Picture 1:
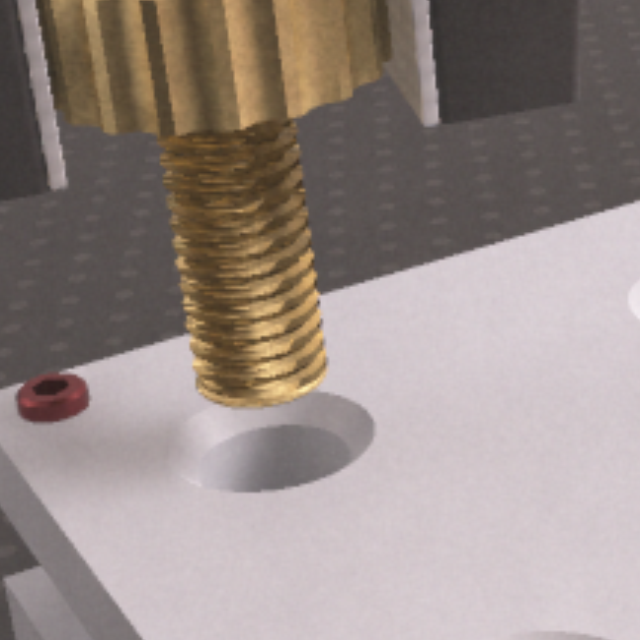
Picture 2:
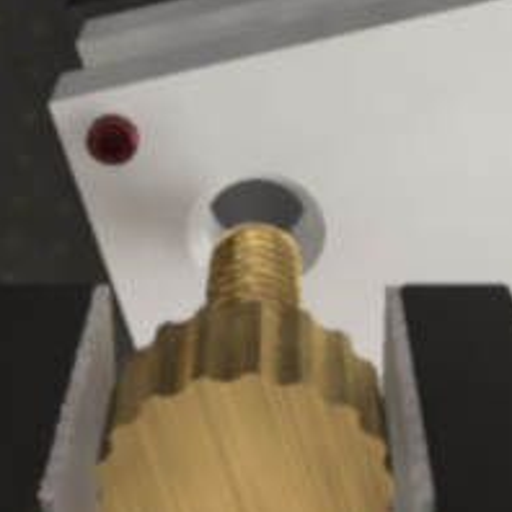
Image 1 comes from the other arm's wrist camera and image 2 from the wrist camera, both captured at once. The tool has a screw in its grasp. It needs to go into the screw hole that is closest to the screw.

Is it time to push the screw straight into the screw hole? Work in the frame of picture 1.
Yes. It's lined up and straight, so push it straight in.
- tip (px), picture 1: (262, 379)
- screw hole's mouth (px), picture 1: (270, 438)
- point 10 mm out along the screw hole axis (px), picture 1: (253, 317)
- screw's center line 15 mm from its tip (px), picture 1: (235, 189)
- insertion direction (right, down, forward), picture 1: [0.11, 0.91, 0.41]
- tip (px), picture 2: (255, 260)
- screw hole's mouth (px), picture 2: (255, 233)
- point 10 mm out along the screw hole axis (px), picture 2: (253, 286)
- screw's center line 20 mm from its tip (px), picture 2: (249, 387)
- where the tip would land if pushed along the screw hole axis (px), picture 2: (256, 234)
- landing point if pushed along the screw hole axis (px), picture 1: (270, 440)
